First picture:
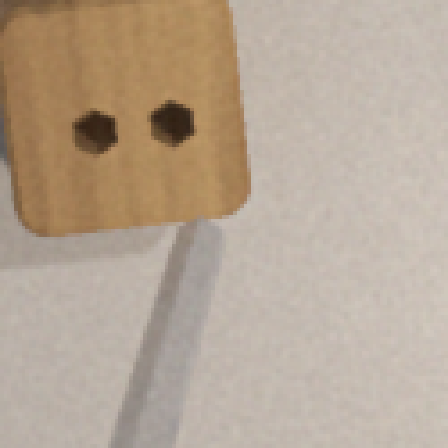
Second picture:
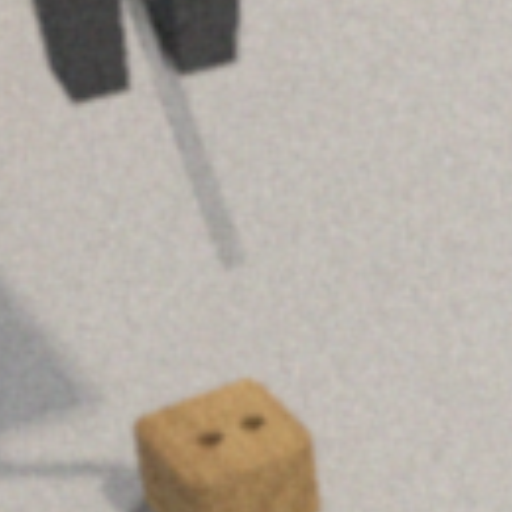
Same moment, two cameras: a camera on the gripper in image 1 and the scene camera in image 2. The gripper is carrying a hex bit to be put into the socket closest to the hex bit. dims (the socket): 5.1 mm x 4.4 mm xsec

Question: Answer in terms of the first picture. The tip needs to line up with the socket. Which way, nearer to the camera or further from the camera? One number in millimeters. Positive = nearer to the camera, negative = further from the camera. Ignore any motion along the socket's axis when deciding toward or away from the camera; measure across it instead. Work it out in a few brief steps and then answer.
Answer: The first picture: tip at (201, 238), socket at (171, 123)
The second picture: tip at (233, 261), socket at (251, 423)
Let g be the gap along the axis, d the offset away from the first picture's camera, and s the offset to the right in the first picture
s ≈ 0.2 mm
In the first picture it looks 9.7 mm out along the axis: 0.27 g + 0.96 d = 9.7
In the second picture it looks 26.2 mm out along the axis: 0.82 g - 0.5 d + 0.28 s = 26.2
Solving: g = 32.5 mm, d = 1.0 mm
=> 1.0
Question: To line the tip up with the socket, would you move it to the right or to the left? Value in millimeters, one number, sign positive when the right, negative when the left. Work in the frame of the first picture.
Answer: -0.2
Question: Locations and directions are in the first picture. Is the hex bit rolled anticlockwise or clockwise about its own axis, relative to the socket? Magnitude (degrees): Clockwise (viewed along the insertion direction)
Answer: 5° clockwise
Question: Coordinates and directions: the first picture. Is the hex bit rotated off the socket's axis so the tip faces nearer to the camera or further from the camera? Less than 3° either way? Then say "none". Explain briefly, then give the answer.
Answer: Tip at (201, 238)
30 mm back along its center line: (145, 434)
If it were straight, that would be at (237, 388)
The difference has a component of 30.5 px further from the camera
At about 14.21 px/mm, that's 30.5 / 14.21 = 2.1 mm
Its tail end leans asin(2.1 / 30) = 4° that way, so its tip points nearer to the camera
=> Nearer
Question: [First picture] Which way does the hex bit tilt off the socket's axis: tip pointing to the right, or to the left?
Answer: Right
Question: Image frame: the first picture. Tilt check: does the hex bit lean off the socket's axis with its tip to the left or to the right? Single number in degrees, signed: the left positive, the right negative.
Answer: -13
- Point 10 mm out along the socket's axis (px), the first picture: (178, 152)
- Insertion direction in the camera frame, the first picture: [0.02, -0.14, 0.99]
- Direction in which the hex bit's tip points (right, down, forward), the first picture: [0.22, -0.25, 0.94]
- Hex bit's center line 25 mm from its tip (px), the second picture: (191, 147)
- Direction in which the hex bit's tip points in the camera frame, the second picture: [0.16, 0.65, 0.74]
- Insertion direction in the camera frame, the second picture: [0.03, 0.80, 0.60]
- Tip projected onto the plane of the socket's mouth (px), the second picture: (255, 424)
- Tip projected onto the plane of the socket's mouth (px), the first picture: (175, 131)
